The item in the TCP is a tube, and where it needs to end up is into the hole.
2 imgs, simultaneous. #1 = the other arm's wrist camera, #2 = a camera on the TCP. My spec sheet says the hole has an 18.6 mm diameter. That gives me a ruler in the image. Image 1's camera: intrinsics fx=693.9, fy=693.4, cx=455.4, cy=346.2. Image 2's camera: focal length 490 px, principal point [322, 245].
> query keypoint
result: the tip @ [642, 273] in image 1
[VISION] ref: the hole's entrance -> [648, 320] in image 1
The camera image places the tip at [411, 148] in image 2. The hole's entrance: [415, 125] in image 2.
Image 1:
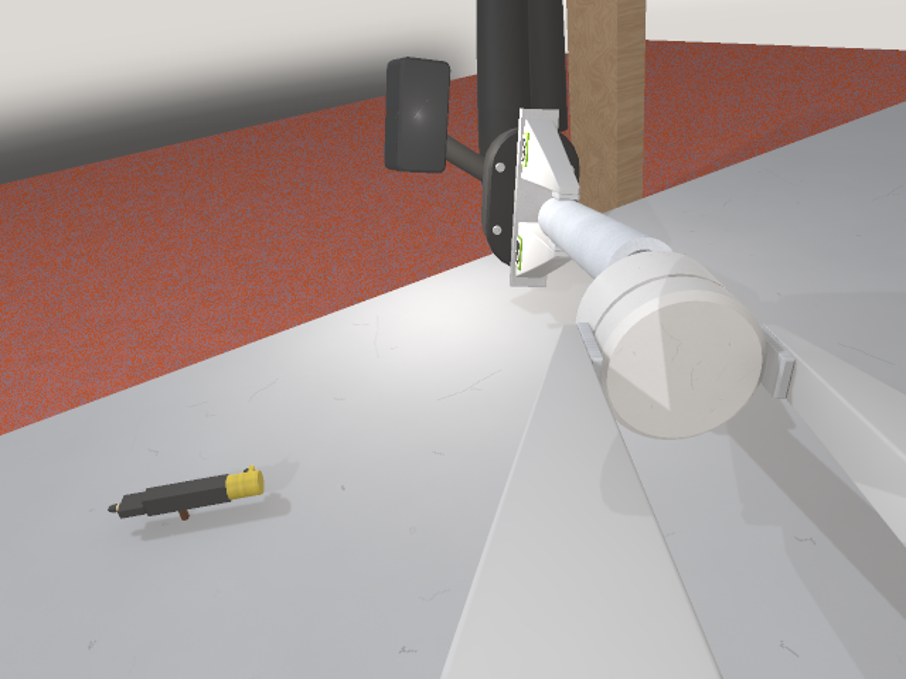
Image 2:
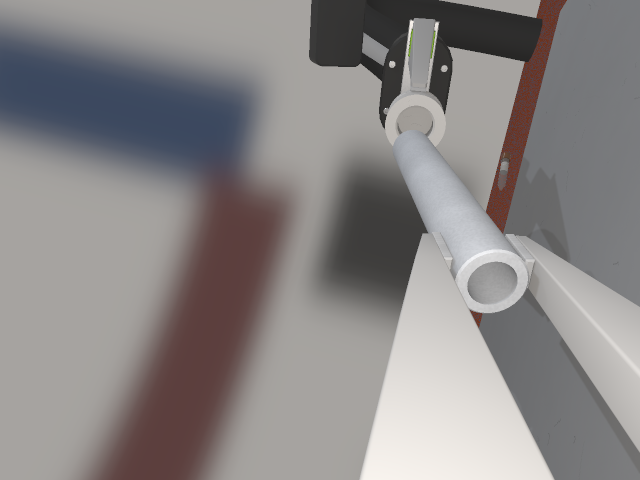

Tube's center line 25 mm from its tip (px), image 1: [618, 257]
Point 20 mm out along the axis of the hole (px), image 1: [626, 287]
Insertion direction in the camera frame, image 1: [0.02, 0.44, -0.90]
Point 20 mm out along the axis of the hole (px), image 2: [415, 133]
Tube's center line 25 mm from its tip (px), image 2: [420, 163]
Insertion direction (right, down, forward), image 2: [0.17, -0.41, 0.89]
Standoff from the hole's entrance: 27.3 mm
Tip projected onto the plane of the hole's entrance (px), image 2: [411, 136]
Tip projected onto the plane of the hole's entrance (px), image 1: [676, 316]

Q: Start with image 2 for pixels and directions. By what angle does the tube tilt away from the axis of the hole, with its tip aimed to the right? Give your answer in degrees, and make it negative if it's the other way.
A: -9

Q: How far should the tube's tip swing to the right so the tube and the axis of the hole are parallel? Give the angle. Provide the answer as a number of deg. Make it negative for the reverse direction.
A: 9

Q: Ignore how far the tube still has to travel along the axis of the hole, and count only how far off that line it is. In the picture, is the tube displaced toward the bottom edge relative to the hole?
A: Yes

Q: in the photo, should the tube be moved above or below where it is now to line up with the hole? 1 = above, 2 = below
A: 1

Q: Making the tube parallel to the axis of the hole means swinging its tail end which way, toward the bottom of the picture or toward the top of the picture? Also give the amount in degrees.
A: Up, 1°
